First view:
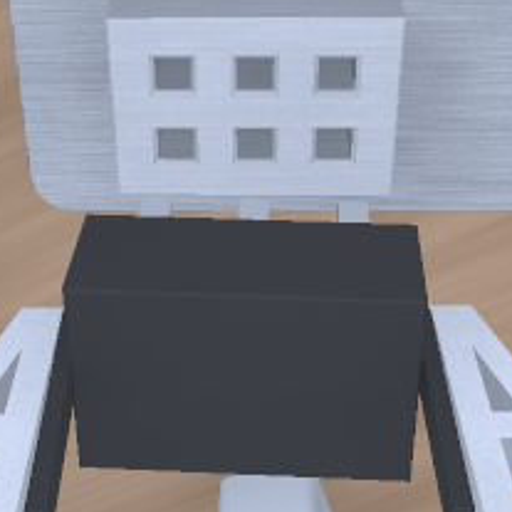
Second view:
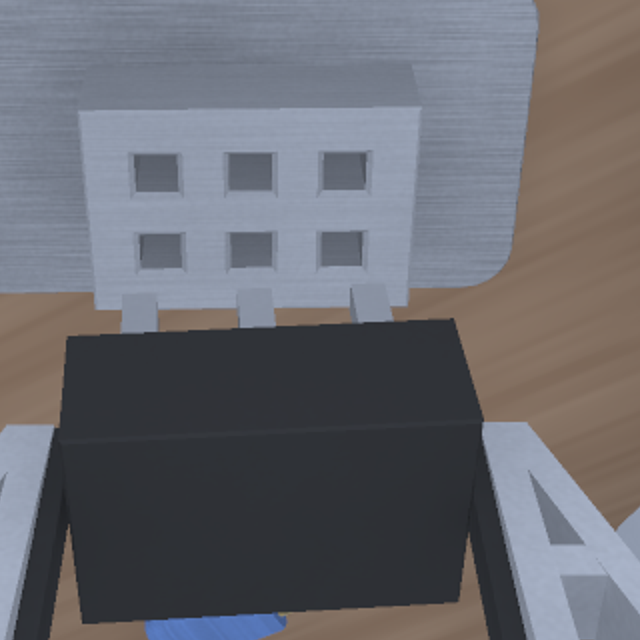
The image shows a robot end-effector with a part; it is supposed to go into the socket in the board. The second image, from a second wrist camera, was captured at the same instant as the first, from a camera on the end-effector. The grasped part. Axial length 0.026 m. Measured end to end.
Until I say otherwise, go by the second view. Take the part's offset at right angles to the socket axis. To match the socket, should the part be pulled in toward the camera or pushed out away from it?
Pushed out

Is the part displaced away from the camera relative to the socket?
No

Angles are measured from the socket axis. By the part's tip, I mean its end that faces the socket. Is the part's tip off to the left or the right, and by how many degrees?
The left, 3°

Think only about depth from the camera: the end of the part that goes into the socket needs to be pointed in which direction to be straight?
Away from the camera
